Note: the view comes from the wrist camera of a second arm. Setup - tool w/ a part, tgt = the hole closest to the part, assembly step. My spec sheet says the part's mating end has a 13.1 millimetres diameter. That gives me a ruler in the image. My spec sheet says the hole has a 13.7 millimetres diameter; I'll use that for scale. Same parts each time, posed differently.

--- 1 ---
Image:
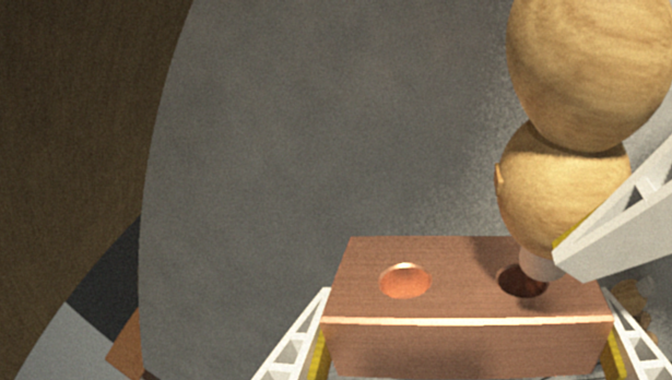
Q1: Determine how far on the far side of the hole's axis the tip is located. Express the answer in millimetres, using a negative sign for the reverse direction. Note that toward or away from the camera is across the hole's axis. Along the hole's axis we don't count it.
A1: -1
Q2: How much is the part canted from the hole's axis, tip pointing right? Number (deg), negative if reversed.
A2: -3.2
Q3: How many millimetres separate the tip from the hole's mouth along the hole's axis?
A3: 8 mm

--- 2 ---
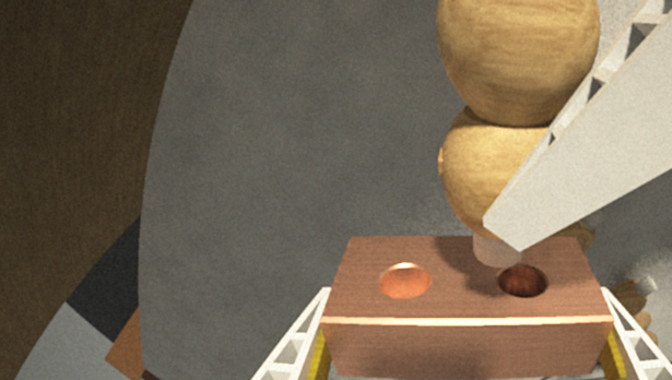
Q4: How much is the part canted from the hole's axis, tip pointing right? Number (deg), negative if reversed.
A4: -1.2
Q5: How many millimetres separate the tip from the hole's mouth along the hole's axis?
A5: 9 mm

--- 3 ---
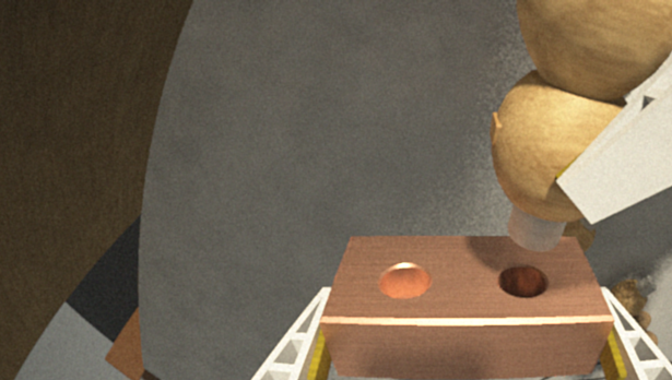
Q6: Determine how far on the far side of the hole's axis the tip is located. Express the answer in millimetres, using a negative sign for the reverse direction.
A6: -3
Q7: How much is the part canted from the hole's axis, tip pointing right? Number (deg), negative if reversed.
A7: -8.4
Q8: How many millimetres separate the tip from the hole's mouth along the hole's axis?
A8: 17 mm
